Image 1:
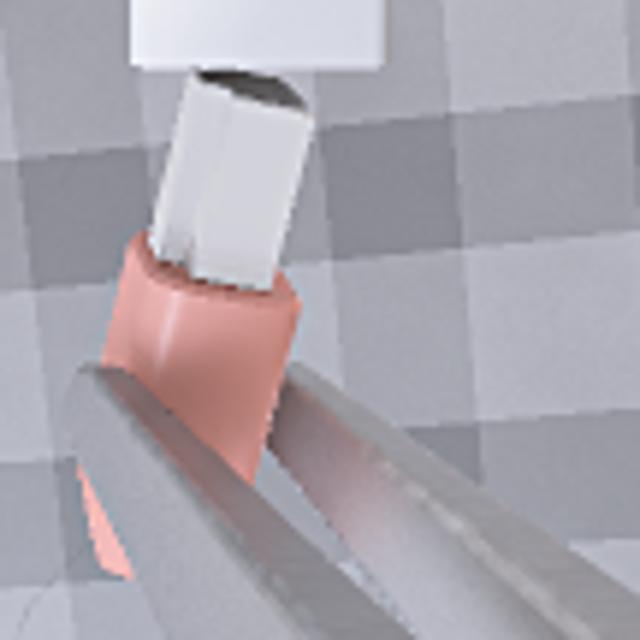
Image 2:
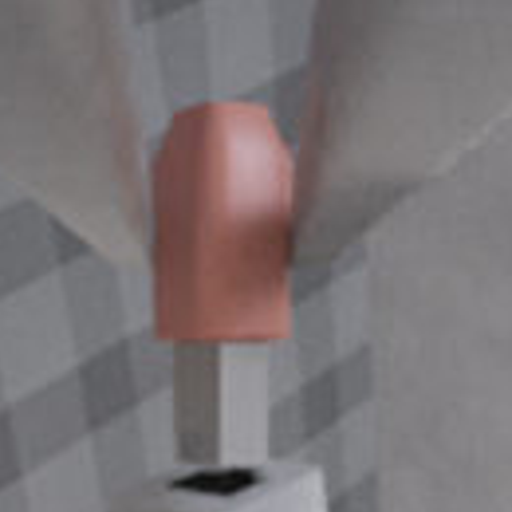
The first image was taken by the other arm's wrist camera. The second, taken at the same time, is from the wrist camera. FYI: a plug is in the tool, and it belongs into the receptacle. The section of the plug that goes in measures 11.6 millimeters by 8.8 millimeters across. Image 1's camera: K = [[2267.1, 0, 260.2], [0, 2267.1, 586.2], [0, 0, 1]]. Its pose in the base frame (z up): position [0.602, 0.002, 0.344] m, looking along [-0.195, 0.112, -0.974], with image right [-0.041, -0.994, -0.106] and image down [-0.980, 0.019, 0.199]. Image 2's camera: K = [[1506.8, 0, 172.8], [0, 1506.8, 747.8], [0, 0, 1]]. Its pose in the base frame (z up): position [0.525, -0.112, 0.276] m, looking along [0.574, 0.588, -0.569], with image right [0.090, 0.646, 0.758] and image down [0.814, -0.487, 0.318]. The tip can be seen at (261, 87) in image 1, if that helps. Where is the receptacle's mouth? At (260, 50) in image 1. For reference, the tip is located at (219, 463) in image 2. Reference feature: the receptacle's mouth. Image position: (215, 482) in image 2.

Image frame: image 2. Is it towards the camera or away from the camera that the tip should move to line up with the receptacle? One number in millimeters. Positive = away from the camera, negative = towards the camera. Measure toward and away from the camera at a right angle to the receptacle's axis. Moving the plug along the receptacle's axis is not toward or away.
1
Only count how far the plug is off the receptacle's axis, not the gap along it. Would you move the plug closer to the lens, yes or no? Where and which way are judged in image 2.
No
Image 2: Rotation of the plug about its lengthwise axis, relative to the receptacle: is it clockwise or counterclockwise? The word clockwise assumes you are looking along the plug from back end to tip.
Clockwise
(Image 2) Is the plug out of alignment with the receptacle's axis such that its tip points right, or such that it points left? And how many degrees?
Left, 9°
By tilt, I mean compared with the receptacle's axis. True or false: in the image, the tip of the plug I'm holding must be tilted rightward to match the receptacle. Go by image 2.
True
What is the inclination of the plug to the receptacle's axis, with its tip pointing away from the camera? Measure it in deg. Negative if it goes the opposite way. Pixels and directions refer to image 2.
-12
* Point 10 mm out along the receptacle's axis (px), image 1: (260, 175)
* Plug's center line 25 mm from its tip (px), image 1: (187, 378)
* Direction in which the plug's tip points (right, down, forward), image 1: [0.25, -0.89, -0.38]
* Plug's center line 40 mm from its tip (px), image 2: (218, 124)
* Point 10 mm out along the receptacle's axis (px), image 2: (202, 406)
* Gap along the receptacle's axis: 3 mm
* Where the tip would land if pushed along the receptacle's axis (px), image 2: (223, 484)
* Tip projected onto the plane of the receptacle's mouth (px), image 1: (261, 53)
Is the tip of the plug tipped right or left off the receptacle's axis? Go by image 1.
Right
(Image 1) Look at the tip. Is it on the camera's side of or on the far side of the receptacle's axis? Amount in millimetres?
Camera's side, 2 mm
